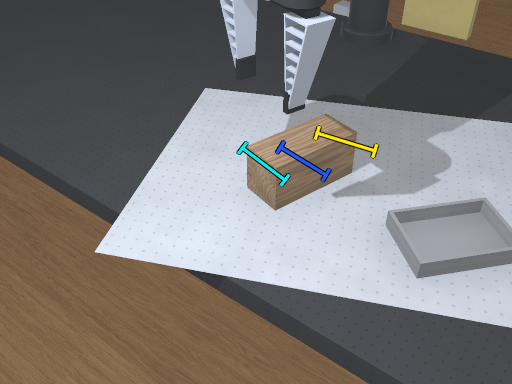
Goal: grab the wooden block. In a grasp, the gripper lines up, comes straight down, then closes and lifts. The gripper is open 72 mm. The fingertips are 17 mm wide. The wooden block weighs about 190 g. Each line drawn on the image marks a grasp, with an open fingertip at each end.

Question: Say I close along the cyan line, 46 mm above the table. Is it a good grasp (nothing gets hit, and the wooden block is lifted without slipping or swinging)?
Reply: Yes
